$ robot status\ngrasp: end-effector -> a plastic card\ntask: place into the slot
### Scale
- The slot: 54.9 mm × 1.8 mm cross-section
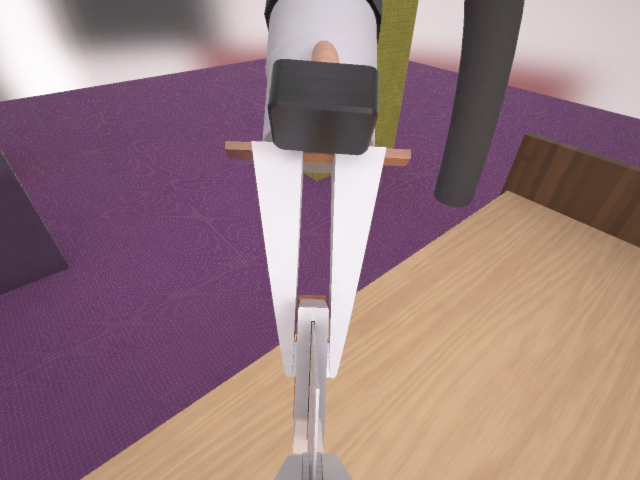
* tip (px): [310, 380]
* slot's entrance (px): [310, 379]
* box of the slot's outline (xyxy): [306, 322, 315, 438]
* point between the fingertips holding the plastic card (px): [312, 467]
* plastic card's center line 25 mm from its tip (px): [311, 401]
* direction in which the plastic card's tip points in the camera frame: [-0.03, 0.05, 1.00]
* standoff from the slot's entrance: 0.2 mm
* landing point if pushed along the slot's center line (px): [310, 379]
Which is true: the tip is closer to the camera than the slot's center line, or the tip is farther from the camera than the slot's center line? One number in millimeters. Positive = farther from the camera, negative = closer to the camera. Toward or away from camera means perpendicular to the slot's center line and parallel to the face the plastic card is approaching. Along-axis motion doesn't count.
0.0
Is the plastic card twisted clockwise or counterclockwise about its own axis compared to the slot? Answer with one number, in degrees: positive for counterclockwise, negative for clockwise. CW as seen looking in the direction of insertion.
0
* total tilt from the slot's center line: 0°
